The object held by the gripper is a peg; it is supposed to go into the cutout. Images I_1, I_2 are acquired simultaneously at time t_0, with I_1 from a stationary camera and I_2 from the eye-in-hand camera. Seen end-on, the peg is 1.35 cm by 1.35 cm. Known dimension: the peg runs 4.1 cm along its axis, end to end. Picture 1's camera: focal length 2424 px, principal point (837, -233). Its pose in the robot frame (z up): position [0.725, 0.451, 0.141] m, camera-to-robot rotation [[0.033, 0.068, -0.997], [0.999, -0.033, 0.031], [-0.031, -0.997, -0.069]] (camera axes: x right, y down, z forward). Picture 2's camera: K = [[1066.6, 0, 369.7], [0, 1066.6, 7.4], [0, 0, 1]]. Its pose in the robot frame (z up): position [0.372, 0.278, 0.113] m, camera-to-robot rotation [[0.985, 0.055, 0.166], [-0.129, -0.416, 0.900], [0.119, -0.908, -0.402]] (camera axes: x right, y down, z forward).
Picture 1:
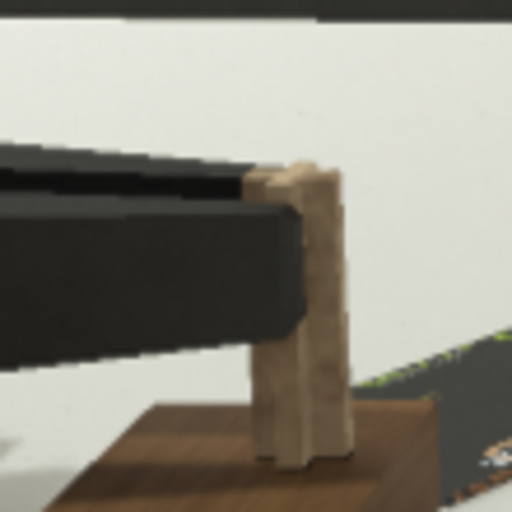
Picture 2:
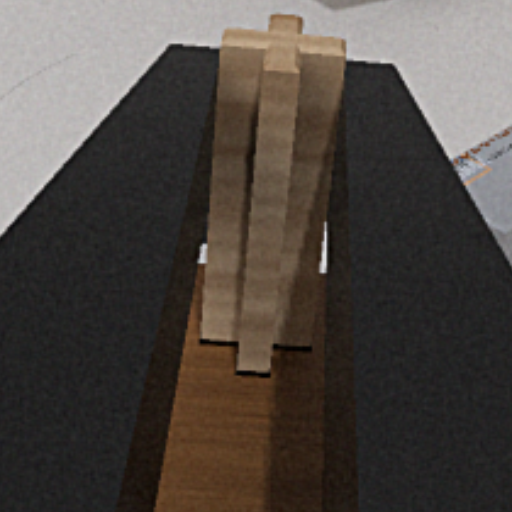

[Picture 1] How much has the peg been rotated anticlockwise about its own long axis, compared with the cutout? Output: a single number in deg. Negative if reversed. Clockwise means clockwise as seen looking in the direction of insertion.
0
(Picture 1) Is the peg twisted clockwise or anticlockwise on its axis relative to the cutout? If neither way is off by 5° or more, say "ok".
ok
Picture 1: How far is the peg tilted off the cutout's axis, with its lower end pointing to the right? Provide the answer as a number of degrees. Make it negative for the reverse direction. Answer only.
0
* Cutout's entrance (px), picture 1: (304, 455)
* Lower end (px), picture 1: (304, 454)
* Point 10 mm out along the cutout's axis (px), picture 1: (301, 387)
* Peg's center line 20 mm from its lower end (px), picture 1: (298, 318)
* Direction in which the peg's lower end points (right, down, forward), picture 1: [0.03, 1.00, 0.07]
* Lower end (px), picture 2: (256, 335)
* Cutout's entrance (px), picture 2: (256, 336)
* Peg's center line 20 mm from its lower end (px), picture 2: (269, 201)
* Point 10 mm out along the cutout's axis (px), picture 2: (262, 271)
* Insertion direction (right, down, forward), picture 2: [-0.12, 0.91, 0.40]
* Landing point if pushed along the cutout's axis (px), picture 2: (256, 336)
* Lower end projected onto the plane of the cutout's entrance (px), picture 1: (304, 456)
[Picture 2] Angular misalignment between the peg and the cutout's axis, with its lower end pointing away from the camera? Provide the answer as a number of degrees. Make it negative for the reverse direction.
0
